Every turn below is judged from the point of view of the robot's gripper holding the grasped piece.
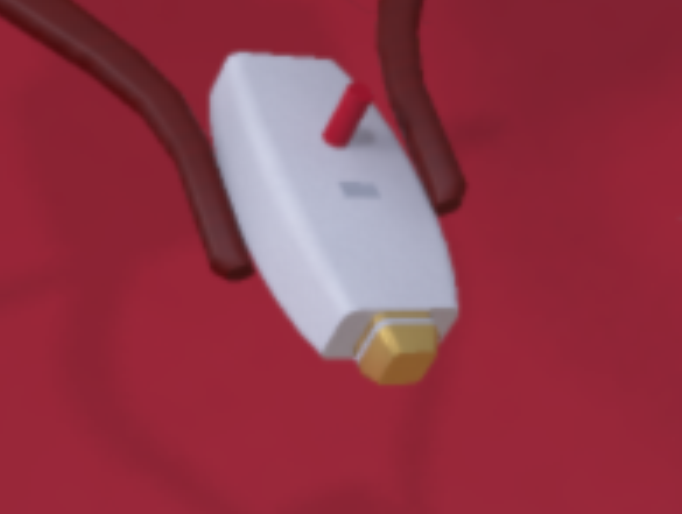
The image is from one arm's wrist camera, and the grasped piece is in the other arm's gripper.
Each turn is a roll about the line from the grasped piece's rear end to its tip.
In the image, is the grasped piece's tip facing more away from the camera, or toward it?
toward
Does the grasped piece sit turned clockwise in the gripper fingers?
no
